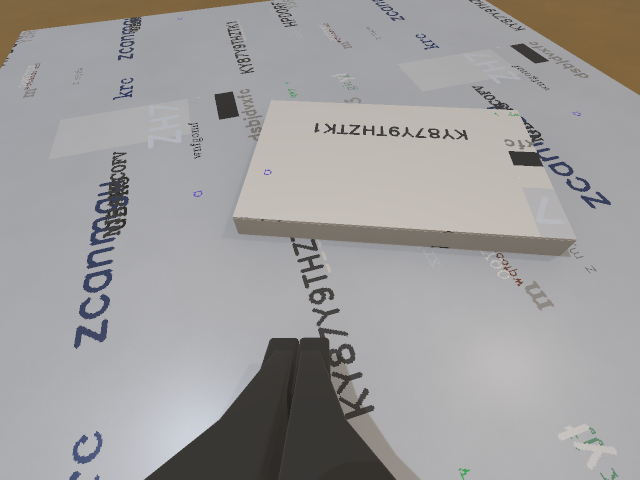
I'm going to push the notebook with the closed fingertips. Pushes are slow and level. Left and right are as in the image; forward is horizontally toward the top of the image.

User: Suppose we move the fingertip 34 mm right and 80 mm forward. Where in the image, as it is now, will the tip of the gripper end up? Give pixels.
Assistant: (377, 187)

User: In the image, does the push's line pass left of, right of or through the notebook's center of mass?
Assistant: Through it

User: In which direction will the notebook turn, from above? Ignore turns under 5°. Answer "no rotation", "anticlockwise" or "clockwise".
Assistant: no rotation

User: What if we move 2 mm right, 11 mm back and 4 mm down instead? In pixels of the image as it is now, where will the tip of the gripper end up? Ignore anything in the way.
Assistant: (307, 406)

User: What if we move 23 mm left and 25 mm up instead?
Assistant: (204, 339)
